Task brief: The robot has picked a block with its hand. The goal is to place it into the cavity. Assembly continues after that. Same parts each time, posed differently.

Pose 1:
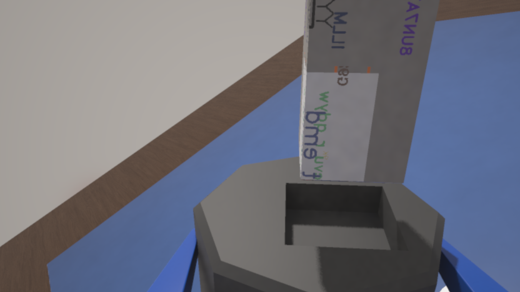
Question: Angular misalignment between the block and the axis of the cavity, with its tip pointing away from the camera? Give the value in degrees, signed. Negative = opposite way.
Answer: 0.0

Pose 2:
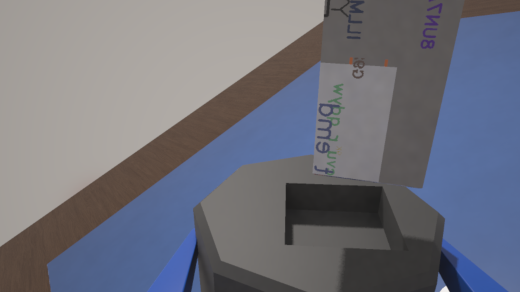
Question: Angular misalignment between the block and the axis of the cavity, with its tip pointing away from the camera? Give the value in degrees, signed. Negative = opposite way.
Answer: 0.0

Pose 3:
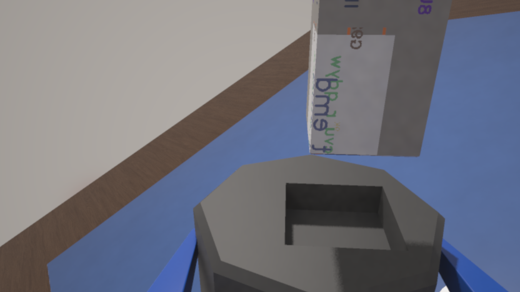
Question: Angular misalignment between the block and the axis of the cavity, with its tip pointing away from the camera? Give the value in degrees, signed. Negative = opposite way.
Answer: 0.3

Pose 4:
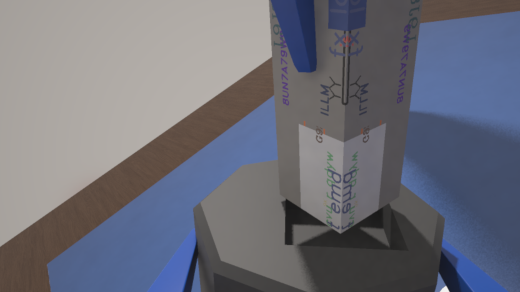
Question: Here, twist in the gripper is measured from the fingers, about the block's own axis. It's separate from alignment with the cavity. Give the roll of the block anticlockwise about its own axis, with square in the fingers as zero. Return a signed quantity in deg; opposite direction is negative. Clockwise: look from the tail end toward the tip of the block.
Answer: -5.4
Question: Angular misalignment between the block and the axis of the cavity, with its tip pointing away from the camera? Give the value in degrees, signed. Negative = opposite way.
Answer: 2.4

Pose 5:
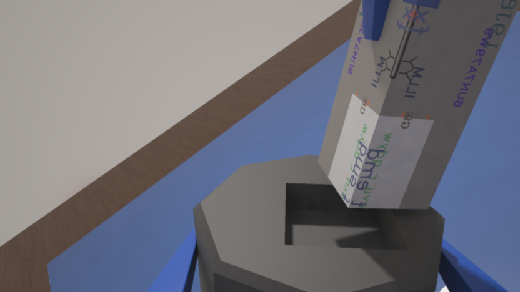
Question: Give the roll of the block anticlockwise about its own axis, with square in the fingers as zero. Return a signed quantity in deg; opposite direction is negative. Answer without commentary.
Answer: 0.0

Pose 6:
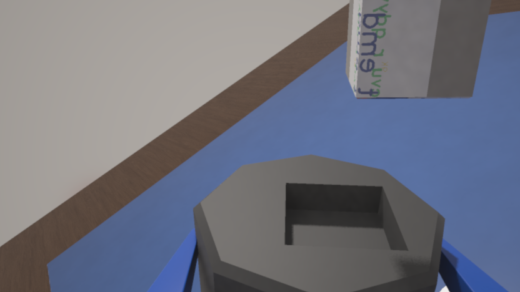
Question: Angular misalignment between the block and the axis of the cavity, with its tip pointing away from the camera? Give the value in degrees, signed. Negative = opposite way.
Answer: -1.3

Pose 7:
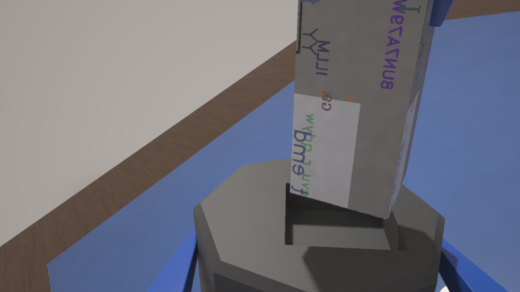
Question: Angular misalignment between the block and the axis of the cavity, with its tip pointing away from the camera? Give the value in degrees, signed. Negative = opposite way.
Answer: 0.0

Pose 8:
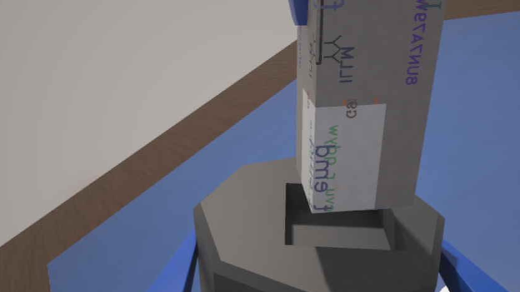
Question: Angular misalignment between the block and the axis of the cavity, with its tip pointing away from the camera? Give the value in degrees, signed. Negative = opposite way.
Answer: -0.6
